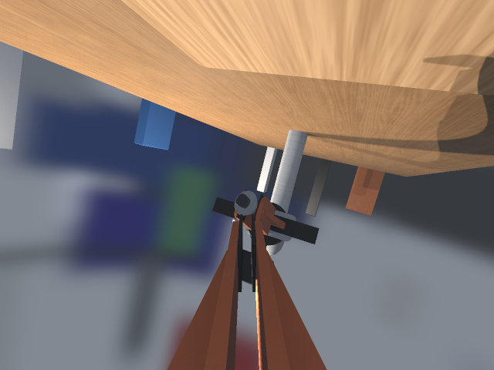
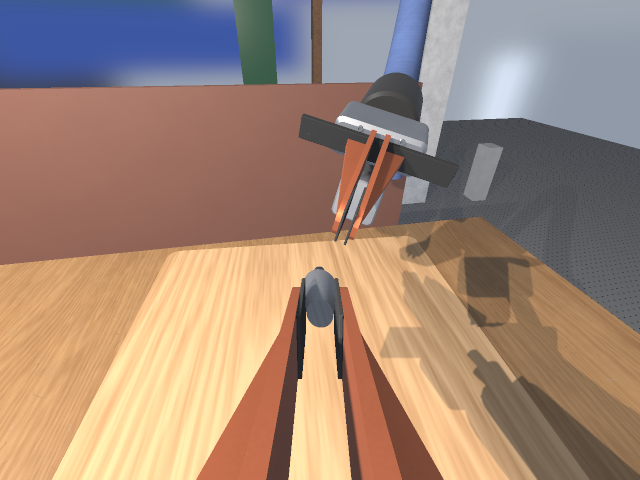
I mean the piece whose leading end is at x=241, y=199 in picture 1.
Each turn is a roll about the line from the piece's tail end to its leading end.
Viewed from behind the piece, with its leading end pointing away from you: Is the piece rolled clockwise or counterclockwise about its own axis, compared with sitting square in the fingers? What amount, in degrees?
Counterclockwise, 16°
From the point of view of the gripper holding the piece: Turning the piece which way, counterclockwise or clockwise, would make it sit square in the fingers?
Clockwise
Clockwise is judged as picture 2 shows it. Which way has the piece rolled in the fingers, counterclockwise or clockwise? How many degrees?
Counterclockwise, 16°
